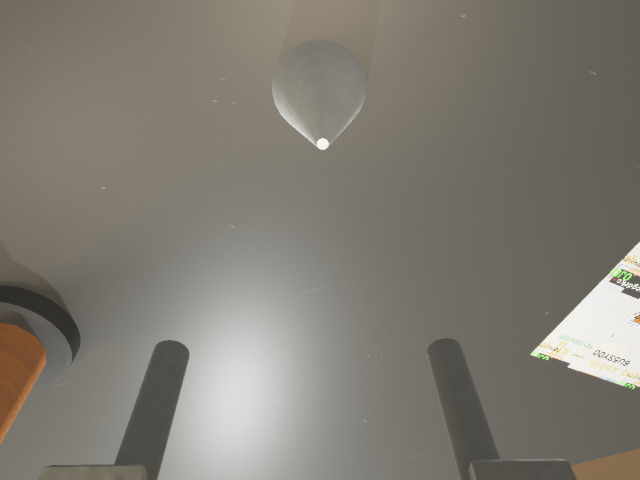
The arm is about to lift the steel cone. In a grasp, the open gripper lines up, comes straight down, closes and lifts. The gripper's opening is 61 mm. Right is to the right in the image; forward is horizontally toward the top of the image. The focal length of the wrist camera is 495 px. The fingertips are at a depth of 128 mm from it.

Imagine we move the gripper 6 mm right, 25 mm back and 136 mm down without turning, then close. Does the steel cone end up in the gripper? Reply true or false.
false

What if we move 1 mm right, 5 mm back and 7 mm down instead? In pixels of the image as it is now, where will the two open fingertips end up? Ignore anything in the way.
(202, 345) and (424, 343)

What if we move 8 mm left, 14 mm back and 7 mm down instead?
(174, 368) and (389, 366)

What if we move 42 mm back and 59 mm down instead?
(234, 314) and (385, 313)

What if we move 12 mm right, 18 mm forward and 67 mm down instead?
(254, 170) and (427, 170)

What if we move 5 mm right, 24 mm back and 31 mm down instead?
(233, 333) and (413, 332)

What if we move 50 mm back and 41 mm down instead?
(230, 363) and (389, 362)

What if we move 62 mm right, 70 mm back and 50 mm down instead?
(386, 375) and (528, 374)
